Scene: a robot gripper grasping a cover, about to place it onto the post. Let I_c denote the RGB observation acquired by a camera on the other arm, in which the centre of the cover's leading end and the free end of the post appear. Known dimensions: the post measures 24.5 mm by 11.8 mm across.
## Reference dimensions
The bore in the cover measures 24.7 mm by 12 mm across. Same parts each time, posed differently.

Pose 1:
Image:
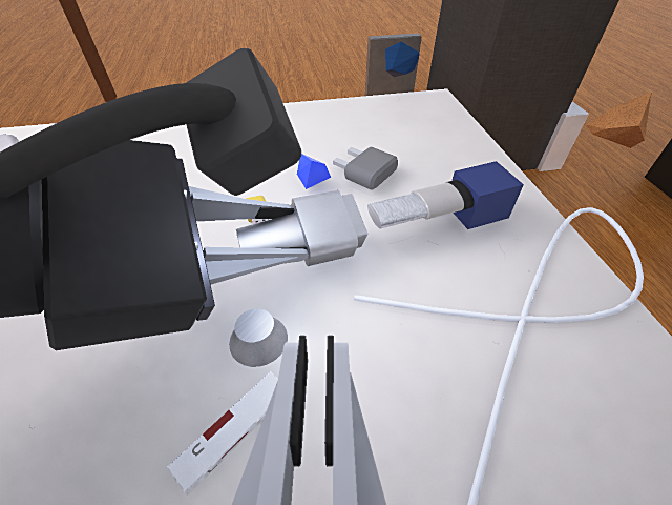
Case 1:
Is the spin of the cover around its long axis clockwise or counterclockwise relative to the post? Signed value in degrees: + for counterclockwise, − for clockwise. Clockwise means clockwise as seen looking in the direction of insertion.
-19

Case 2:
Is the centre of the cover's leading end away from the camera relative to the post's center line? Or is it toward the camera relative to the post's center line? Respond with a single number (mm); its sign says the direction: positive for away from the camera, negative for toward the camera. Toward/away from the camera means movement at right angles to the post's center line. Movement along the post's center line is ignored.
3

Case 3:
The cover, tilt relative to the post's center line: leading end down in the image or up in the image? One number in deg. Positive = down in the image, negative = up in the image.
2

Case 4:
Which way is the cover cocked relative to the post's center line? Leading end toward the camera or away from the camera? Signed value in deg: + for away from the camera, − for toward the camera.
2

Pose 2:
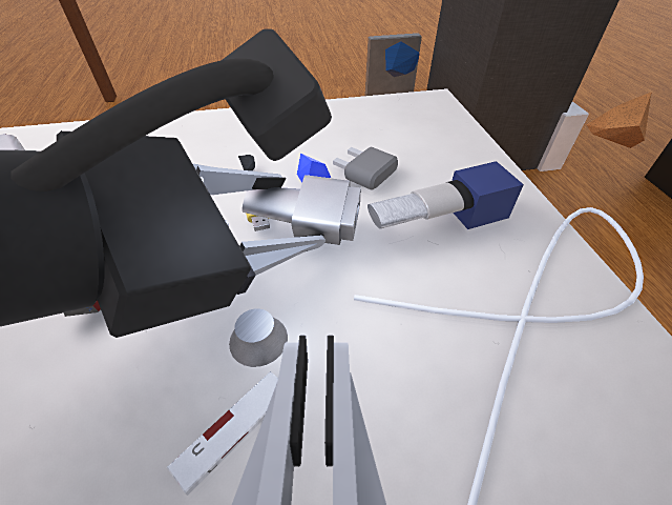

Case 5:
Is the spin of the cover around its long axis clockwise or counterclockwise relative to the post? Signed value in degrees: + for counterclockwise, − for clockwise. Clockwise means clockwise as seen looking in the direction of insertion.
-15

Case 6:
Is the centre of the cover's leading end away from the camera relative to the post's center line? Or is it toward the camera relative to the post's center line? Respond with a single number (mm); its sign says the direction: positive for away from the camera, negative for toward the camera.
6

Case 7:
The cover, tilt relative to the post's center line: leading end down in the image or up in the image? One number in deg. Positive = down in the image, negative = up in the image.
22

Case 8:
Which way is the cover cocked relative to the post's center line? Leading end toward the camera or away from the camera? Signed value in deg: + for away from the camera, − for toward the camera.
-22

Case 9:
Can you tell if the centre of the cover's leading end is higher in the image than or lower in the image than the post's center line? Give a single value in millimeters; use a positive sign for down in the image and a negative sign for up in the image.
-4

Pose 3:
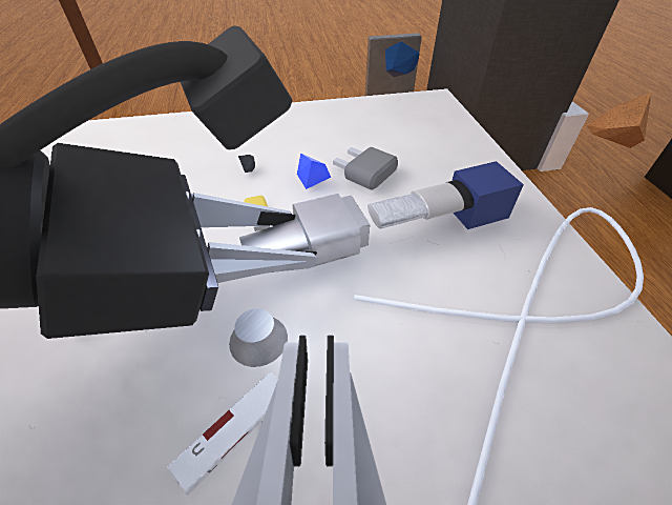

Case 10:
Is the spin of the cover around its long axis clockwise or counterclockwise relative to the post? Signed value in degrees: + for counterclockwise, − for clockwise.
0

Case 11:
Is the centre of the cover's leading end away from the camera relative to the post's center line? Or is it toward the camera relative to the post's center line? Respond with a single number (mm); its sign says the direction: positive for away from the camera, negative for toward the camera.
0

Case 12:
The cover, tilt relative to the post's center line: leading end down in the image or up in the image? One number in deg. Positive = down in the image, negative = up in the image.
0

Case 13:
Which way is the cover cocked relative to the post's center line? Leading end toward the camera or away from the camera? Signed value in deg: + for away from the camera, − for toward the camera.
0

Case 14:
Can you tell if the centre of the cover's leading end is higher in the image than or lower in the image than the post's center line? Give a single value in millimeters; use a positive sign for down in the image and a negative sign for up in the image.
0

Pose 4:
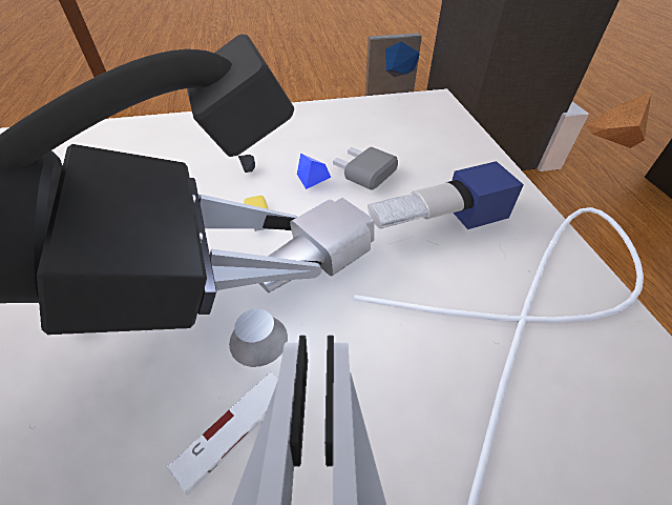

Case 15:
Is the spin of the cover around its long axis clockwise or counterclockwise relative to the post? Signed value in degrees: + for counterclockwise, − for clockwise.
2

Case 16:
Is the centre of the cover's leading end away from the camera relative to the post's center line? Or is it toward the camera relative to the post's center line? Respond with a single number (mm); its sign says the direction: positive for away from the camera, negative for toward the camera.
2

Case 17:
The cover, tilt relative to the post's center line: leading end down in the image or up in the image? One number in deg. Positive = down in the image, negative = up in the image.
-15

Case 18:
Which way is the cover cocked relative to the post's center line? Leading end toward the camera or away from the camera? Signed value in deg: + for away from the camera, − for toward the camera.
12

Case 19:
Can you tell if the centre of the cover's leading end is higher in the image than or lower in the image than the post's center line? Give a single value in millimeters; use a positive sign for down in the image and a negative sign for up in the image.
-1
